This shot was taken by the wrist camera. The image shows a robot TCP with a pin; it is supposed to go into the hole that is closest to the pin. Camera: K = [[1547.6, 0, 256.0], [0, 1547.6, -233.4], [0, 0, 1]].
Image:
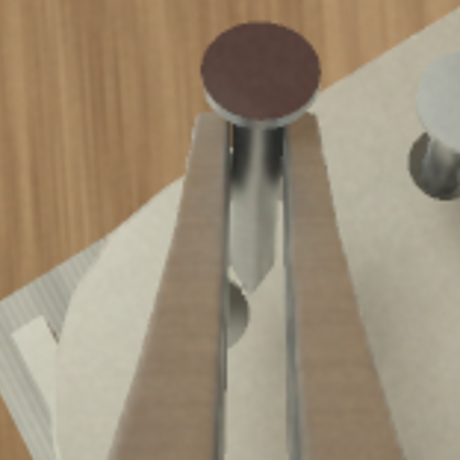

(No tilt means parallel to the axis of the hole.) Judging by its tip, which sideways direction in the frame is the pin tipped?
Left
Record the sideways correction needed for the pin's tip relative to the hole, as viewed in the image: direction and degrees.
Right, 2°
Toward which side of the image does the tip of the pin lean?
Left
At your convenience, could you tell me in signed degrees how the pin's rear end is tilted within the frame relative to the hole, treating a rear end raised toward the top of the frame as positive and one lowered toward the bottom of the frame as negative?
+19°
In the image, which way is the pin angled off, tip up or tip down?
Tip down
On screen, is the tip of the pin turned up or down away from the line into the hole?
down
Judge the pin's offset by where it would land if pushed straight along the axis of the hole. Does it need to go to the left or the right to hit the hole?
left
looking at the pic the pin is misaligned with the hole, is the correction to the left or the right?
to the left
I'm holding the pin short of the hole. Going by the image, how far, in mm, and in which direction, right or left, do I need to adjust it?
3.4 mm, left
